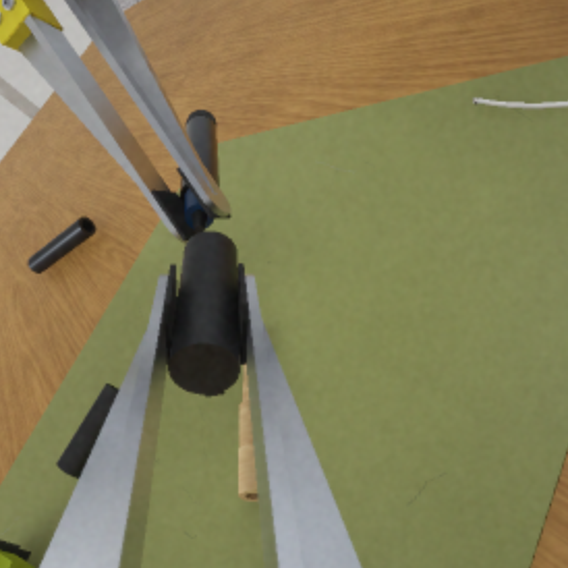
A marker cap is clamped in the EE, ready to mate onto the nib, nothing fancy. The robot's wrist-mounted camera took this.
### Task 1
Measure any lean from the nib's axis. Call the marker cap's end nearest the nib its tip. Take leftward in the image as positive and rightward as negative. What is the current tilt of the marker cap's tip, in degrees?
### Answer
-2°
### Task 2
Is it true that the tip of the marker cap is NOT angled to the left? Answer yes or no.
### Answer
yes
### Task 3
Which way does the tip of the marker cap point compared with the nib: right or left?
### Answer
Right
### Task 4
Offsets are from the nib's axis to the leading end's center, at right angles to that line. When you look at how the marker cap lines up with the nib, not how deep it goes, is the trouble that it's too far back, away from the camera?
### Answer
No
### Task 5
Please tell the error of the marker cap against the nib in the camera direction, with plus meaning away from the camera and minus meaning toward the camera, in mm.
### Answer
-1.2 mm
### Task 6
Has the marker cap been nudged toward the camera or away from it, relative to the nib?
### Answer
Toward it
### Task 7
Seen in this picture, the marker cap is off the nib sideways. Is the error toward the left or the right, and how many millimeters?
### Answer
Toward the right, 3.7 mm
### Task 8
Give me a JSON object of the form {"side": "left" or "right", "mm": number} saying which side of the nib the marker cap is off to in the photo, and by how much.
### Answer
{"side": "right", "mm": 3.7}
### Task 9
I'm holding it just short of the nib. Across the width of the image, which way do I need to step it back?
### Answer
To the left.
